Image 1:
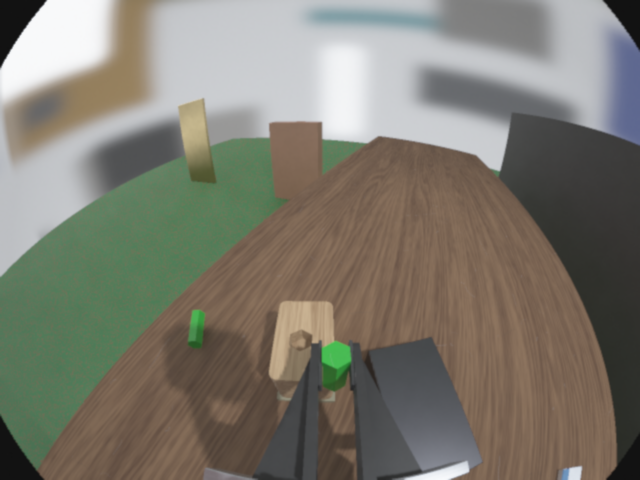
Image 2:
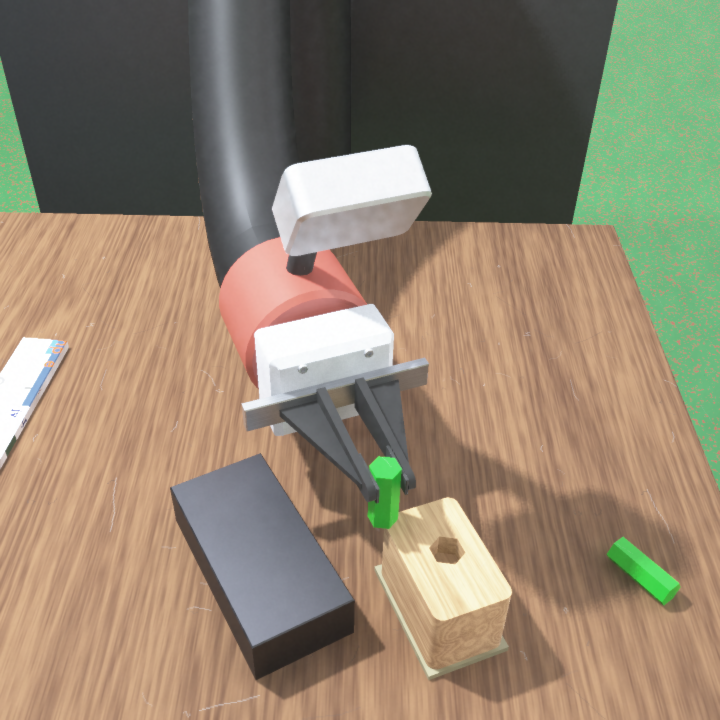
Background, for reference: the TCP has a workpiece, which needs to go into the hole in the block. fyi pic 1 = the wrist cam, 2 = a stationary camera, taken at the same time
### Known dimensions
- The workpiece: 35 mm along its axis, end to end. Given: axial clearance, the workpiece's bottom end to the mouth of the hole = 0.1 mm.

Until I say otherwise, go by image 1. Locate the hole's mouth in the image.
[300, 339]
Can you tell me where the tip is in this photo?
[333, 380]
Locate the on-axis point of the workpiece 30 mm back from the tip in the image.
[335, 358]
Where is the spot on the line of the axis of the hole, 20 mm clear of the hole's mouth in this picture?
[297, 322]
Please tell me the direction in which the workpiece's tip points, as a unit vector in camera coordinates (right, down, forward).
[0.00, 0.82, 0.58]
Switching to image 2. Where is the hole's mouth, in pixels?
[447, 550]
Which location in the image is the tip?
[382, 517]
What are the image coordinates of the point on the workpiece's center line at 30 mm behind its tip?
[385, 474]
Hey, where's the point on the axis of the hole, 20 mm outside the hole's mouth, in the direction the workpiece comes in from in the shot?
[451, 522]
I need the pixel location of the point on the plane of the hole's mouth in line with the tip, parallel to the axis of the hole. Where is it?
[382, 517]
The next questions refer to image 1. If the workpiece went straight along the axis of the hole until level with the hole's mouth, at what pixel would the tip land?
[333, 380]
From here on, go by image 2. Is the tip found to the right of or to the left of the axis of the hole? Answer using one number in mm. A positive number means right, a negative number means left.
-30.8
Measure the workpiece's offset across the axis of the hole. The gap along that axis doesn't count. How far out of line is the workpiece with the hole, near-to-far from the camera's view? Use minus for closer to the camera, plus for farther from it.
+14.5 mm
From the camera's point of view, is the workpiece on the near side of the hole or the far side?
The far side.
